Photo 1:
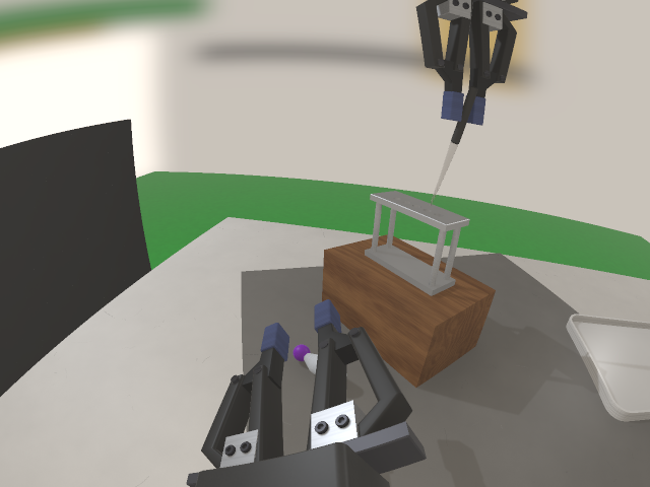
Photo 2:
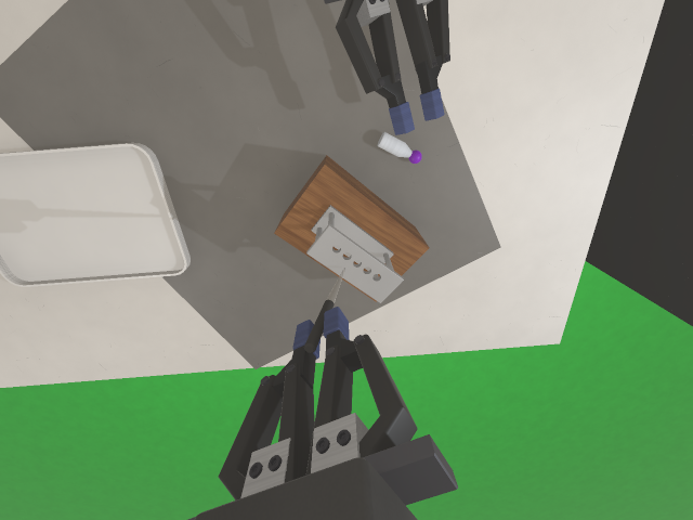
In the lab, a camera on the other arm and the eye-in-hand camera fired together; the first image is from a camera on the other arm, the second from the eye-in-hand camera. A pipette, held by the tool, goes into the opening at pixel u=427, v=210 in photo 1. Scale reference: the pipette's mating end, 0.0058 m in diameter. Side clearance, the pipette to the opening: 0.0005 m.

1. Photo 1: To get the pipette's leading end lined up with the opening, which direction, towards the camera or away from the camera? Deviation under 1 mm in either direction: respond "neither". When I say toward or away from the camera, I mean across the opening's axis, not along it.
Towards

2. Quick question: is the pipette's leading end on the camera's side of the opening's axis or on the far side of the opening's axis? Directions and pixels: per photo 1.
Far side

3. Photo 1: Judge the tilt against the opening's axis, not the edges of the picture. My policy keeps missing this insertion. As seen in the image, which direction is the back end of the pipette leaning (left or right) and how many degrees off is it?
Right, 13 degrees

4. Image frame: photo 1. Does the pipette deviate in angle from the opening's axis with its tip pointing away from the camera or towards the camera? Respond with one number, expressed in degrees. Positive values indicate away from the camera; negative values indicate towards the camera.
0
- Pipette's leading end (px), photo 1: (430, 205)
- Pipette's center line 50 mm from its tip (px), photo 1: (454, 142)
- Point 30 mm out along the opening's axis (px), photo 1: (433, 169)
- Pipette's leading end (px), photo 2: (344, 268)
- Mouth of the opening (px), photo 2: (347, 256)
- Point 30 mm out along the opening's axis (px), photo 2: (348, 275)
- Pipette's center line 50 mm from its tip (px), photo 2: (329, 303)
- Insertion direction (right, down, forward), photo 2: [-0.03, -0.44, 0.90]
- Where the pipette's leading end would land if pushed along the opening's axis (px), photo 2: (344, 267)
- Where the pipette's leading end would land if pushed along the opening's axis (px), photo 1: (430, 207)

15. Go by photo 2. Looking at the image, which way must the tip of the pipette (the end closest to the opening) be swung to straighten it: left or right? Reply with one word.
left

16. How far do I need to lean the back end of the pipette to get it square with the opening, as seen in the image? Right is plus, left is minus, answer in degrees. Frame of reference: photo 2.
13°

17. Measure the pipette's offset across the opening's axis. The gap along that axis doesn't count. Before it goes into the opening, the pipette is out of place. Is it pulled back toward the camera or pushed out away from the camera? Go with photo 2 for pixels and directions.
Pushed out
